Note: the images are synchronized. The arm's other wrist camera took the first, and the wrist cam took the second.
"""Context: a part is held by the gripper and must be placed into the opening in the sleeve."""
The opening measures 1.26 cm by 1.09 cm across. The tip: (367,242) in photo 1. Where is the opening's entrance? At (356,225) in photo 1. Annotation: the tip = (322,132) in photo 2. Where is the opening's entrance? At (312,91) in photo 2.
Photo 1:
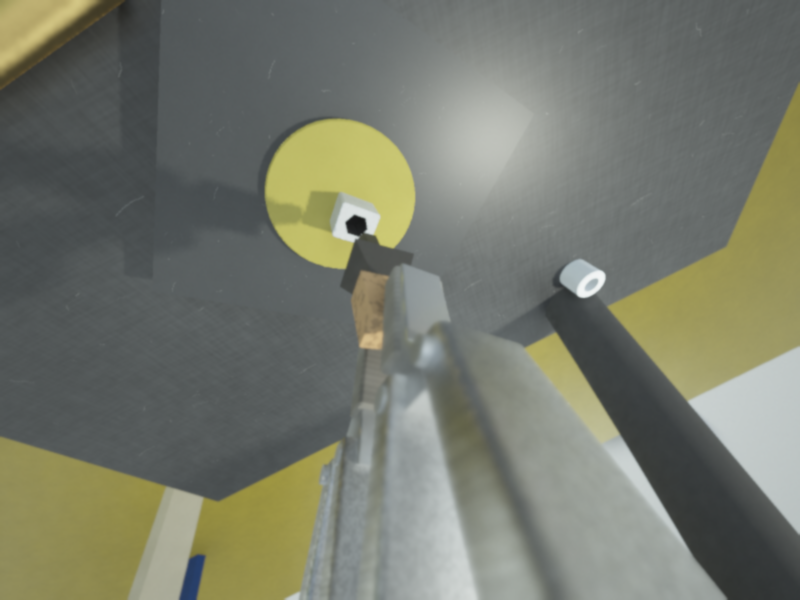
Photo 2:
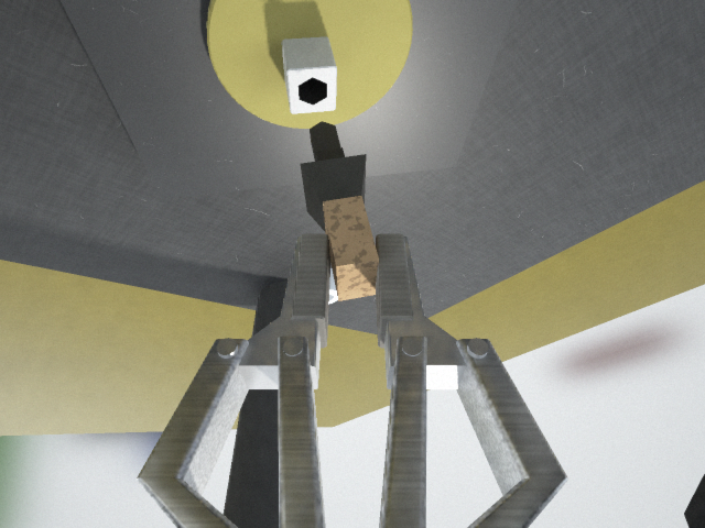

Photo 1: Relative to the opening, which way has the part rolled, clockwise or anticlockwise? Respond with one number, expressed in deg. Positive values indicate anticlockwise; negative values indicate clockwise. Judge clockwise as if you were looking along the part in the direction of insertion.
+3
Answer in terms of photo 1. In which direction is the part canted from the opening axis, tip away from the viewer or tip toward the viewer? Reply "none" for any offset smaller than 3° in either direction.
none
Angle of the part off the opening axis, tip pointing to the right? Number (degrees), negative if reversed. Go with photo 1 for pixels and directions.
+1
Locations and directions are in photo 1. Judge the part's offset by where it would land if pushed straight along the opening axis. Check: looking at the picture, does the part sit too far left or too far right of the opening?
Too far right
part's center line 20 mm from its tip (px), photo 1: (374,263)
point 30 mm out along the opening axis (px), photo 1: (366,252)
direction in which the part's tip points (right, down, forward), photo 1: [-0.25, -0.56, 0.79]
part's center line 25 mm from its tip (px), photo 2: (334,183)
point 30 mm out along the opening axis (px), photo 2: (325,148)
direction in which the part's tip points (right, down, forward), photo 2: [-0.19, -0.84, 0.51]
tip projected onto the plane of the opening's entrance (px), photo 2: (314,95)
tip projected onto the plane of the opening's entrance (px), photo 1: (359,225)
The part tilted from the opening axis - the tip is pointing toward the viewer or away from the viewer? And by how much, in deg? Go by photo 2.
away, 2°
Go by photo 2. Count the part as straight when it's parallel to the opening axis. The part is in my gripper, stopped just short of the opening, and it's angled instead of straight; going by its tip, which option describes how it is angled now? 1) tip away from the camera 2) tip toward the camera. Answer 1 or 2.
1
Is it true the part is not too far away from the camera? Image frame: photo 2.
No
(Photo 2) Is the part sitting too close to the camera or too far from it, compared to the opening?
Too far
